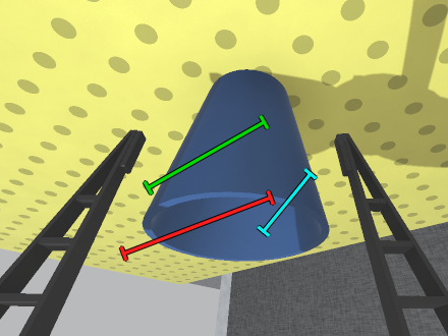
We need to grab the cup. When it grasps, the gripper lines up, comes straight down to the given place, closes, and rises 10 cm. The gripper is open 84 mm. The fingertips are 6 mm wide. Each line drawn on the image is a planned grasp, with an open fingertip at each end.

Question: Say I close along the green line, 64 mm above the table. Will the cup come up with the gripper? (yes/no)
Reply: no
